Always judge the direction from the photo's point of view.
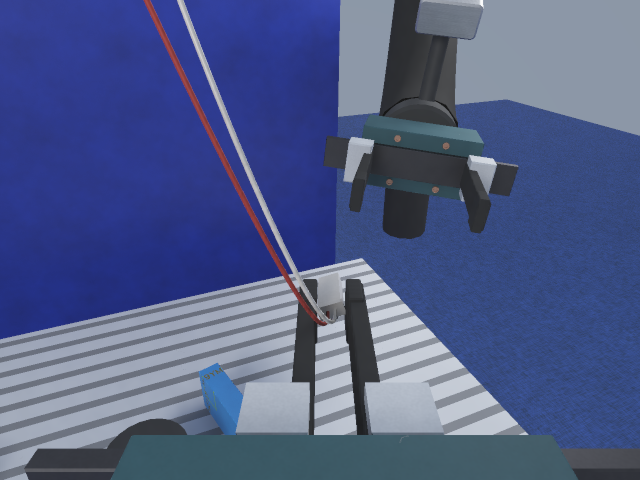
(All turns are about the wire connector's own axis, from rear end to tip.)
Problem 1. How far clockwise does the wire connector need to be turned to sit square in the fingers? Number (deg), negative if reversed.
18.2
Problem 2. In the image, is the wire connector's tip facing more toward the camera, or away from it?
Away
